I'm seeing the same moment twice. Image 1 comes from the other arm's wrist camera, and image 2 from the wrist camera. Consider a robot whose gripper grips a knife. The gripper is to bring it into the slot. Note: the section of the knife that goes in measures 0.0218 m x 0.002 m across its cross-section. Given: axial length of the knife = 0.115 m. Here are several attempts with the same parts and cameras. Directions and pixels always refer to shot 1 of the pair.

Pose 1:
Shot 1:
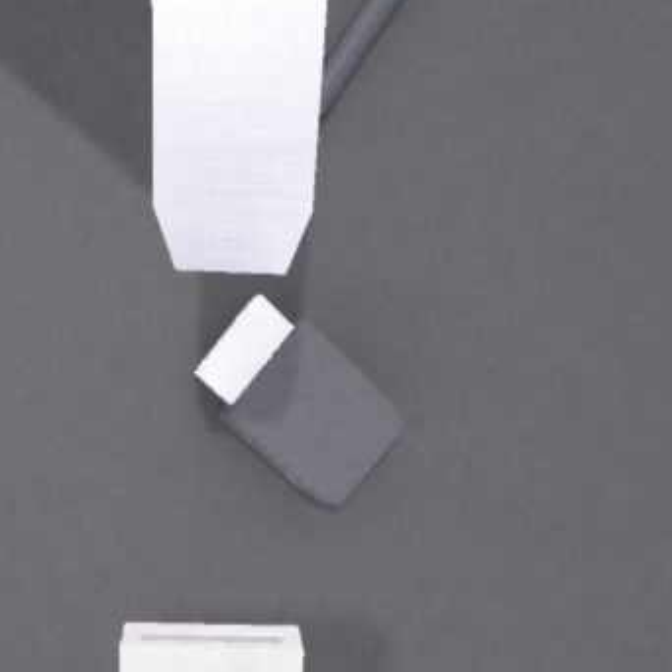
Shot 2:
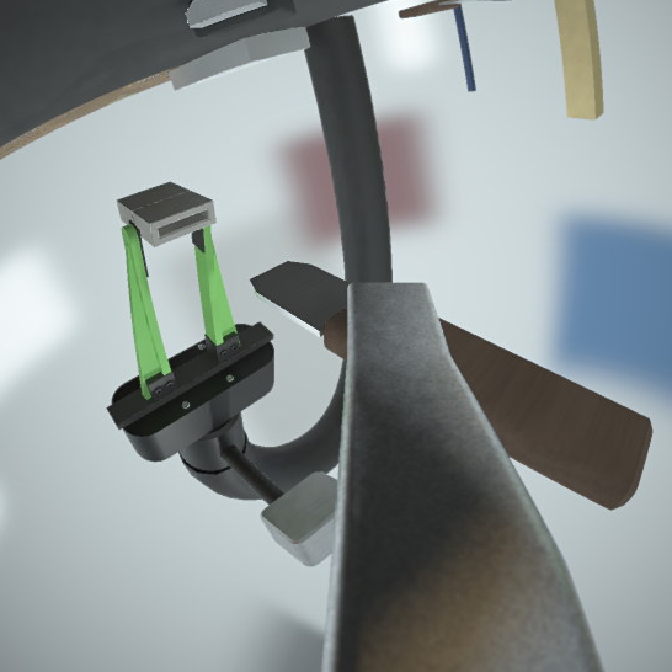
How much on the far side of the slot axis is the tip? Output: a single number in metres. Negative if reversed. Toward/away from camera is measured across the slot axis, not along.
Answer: -0.0010
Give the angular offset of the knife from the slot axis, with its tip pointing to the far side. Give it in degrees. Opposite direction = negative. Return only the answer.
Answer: 0.0
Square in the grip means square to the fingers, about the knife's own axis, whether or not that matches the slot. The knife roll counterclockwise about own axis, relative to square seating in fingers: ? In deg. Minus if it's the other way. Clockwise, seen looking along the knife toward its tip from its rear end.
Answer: 0.0
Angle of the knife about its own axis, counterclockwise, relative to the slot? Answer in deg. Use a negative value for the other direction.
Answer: 0.0
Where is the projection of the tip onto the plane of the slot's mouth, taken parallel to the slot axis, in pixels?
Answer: (221, 638)

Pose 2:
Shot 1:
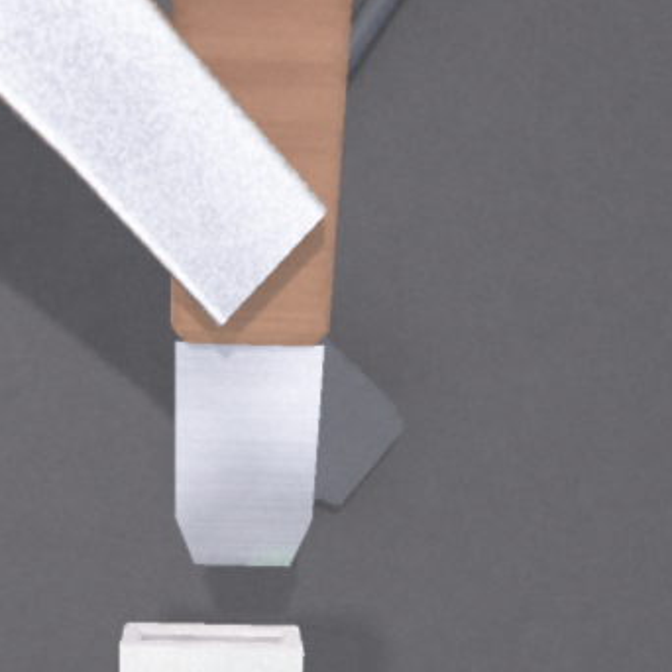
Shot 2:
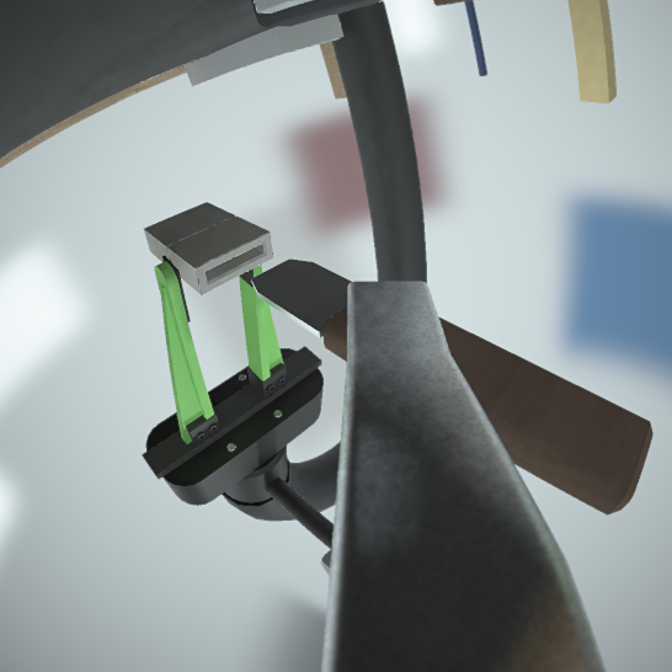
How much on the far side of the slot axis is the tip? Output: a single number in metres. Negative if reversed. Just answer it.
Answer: 0.0002
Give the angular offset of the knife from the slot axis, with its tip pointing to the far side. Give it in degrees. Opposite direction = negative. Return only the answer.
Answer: 0.0
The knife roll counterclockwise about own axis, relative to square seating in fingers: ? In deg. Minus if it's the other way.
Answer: 2.6
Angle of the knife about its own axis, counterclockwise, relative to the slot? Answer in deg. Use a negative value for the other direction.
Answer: -0.1
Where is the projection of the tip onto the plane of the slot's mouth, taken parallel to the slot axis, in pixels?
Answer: (239, 635)

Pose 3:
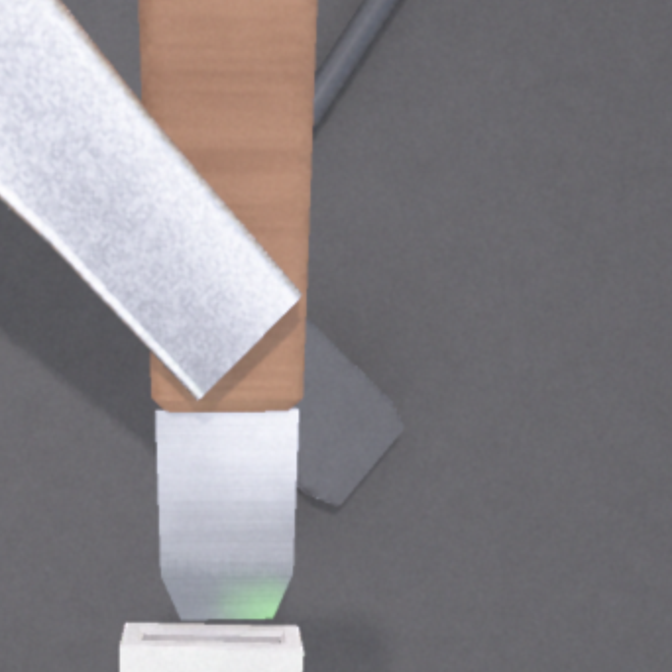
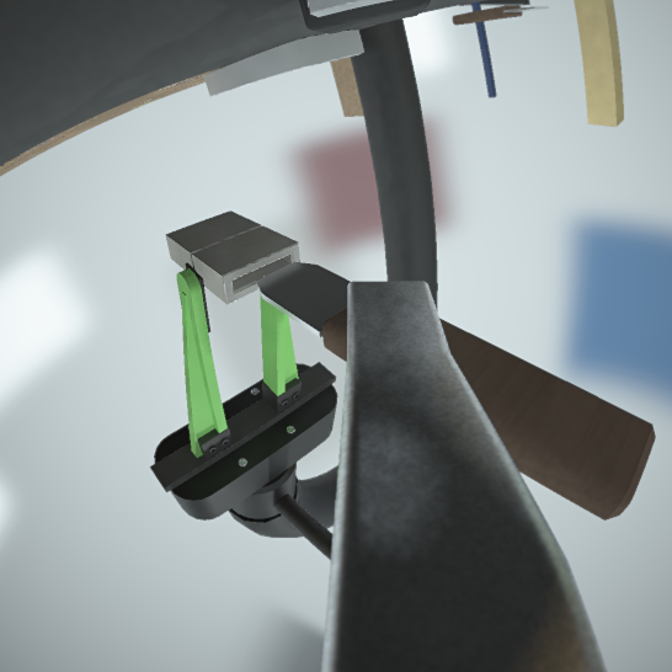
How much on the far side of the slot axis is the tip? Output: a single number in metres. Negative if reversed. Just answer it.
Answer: 0.0004
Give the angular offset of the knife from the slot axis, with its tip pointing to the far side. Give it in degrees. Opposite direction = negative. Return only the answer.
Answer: -1.1
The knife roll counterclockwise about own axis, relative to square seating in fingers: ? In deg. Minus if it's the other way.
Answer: 2.6
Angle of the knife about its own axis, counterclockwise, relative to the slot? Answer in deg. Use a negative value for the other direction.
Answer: 2.5
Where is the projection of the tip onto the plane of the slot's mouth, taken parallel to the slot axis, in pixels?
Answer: (226, 635)

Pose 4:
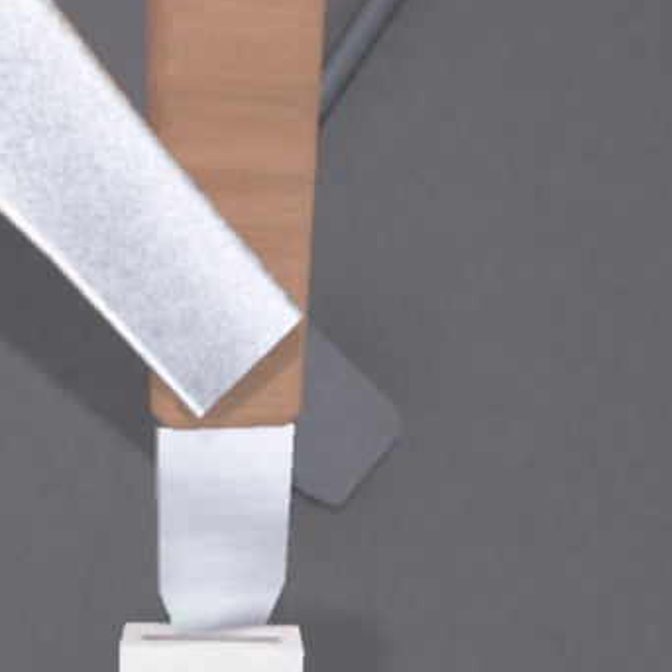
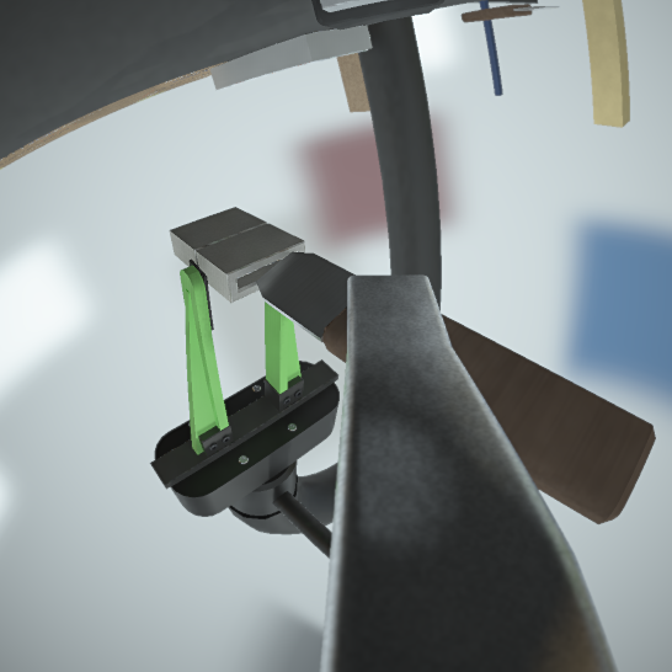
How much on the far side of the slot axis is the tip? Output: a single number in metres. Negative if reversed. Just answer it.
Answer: 0.0011
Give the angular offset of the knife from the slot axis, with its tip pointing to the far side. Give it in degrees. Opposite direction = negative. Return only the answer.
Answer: 0.0
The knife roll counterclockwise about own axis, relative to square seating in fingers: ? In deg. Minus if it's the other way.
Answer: 18.1
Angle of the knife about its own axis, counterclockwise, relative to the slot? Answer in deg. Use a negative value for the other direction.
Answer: 18.1
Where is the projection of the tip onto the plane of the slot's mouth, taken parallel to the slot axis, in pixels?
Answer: (221, 633)

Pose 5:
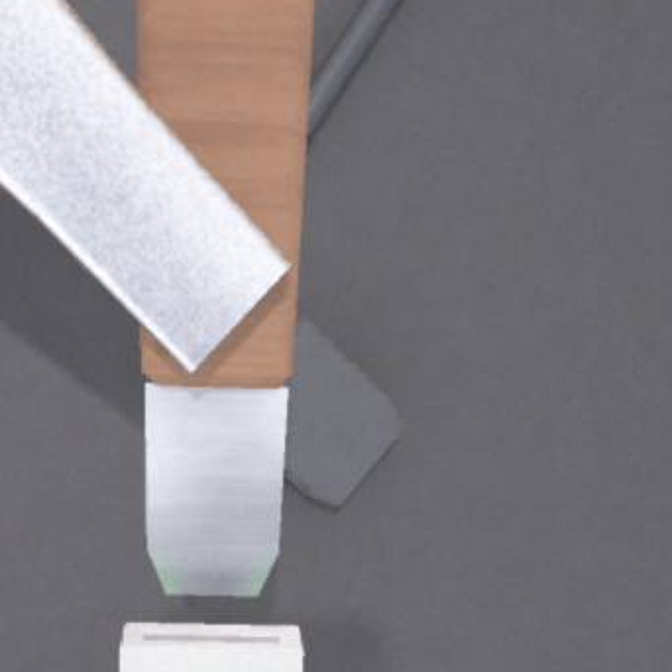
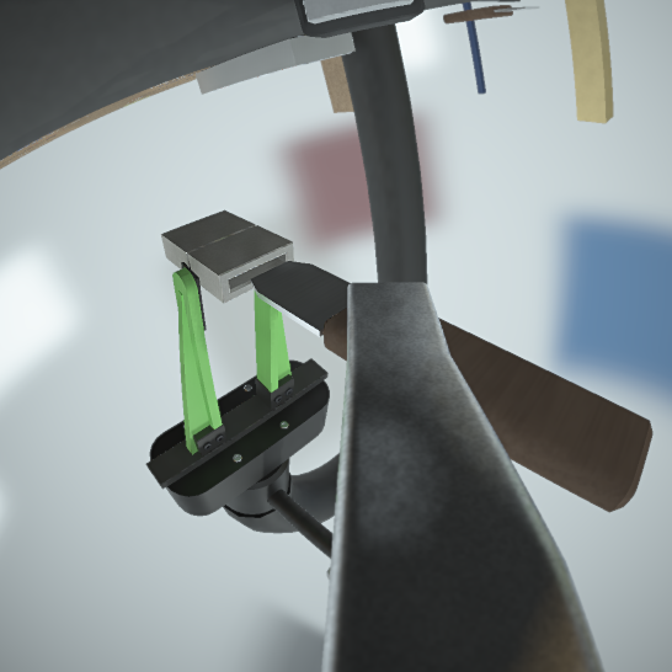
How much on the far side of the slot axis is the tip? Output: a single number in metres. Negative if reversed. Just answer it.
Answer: 0.0030
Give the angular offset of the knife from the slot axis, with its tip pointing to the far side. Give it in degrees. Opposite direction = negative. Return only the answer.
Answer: -0.1
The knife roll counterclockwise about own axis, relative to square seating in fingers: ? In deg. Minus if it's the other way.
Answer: 0.0
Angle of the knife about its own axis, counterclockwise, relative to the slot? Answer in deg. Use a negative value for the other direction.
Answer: 0.0
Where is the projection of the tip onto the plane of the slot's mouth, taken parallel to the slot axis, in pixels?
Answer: (211, 628)
